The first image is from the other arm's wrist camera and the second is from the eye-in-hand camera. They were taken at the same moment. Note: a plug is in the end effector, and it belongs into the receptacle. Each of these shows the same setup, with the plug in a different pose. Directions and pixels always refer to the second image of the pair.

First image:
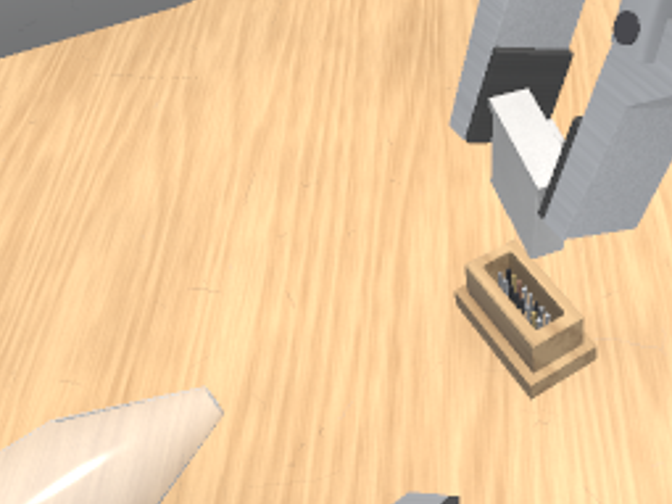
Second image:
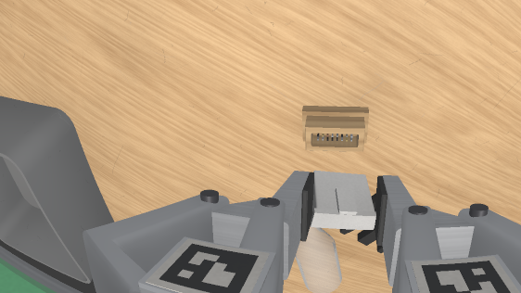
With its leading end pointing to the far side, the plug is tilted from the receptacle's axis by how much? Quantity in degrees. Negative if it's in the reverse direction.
0
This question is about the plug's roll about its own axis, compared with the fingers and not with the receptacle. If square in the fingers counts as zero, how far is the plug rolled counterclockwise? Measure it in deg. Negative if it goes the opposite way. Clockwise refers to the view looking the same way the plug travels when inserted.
-11
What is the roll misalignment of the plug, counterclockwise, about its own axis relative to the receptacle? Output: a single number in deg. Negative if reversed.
-11
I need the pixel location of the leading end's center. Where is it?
[338, 178]

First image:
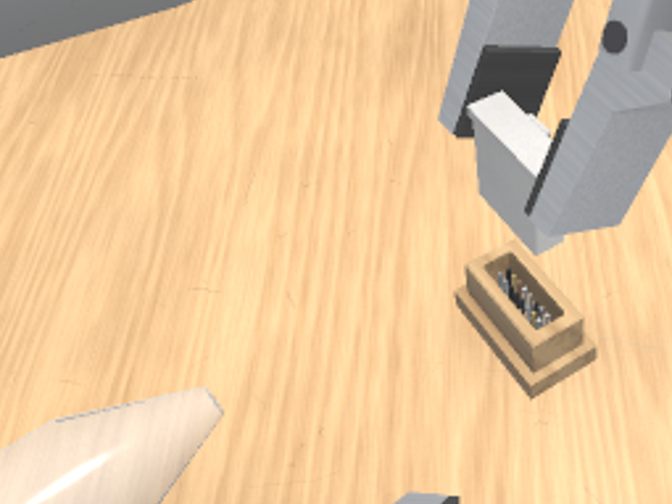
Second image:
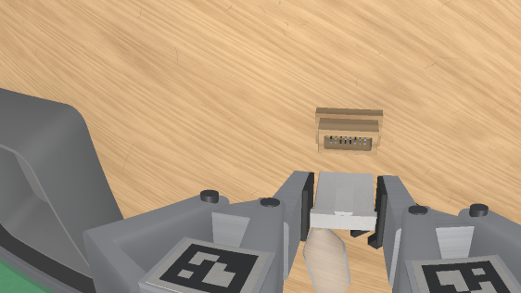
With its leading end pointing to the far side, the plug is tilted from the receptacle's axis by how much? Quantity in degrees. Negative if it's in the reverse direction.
0
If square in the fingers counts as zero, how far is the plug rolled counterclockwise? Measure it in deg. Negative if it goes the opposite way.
0
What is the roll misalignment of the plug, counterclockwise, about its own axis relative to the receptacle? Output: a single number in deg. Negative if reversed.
0
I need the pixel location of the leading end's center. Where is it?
[345, 178]

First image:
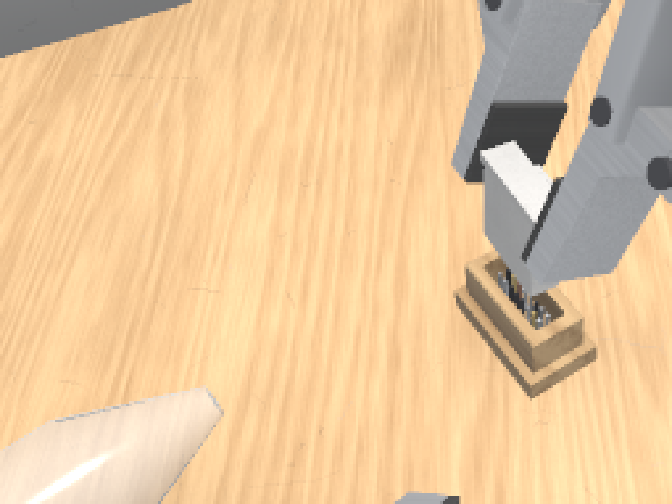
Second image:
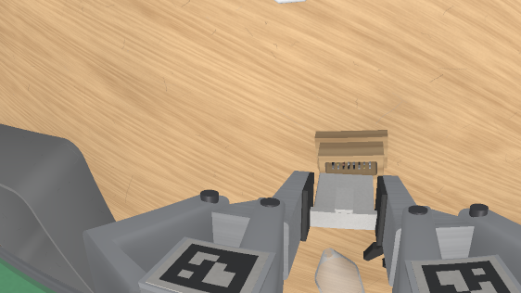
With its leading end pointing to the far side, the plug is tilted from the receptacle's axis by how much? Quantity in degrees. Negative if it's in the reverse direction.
4
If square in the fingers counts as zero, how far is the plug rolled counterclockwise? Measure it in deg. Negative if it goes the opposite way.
0
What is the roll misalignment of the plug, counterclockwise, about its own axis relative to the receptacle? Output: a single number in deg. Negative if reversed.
-5
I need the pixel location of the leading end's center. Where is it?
[345, 180]

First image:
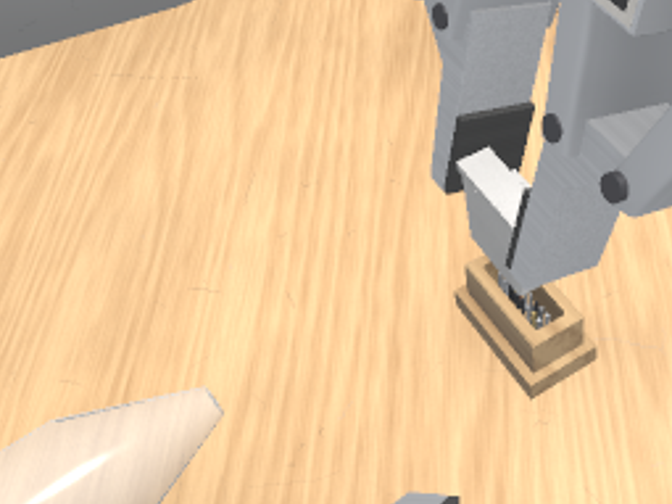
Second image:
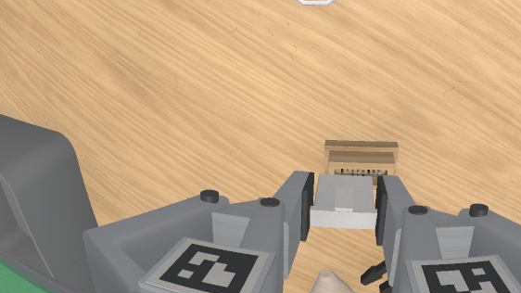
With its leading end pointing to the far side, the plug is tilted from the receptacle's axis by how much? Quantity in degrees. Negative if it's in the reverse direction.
-2
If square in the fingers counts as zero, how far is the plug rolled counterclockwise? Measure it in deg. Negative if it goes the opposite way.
0
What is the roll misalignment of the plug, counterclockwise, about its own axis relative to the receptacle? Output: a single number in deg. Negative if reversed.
-1
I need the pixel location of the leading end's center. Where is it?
[345, 182]

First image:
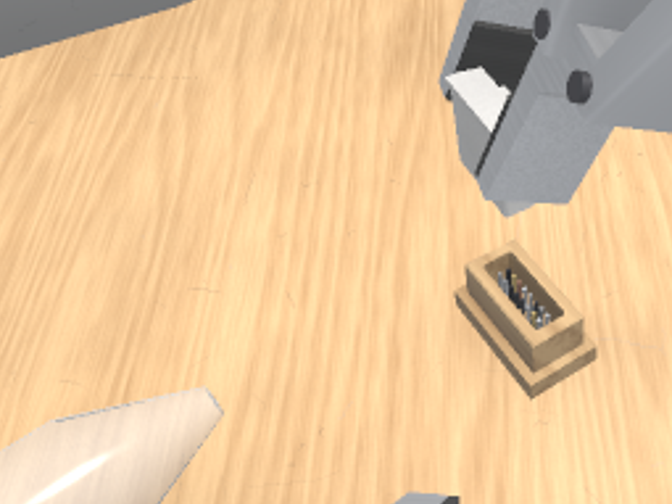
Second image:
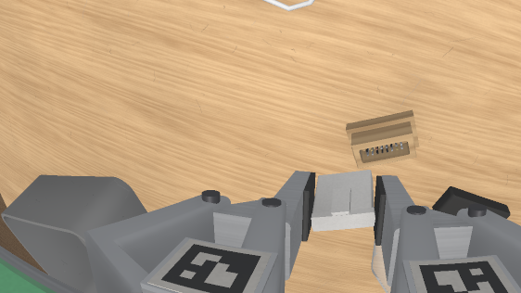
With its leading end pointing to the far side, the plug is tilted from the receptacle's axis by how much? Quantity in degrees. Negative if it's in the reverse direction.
-1
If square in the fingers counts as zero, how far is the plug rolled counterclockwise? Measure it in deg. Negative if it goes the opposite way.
13
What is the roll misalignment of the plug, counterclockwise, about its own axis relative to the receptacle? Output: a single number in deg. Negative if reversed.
-3
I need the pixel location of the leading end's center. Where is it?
[345, 178]

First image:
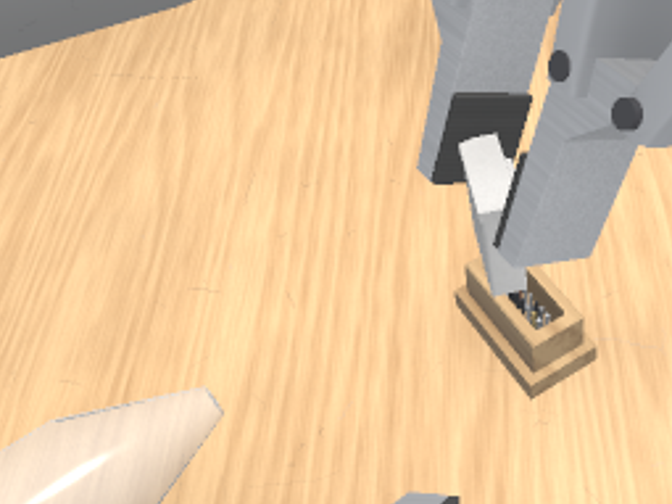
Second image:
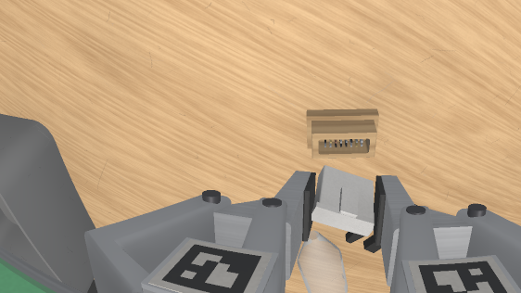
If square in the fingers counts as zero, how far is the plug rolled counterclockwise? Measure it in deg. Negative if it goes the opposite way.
-21
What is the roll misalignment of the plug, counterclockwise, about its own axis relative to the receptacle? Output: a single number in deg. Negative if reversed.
-21
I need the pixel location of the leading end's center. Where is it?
[345, 178]
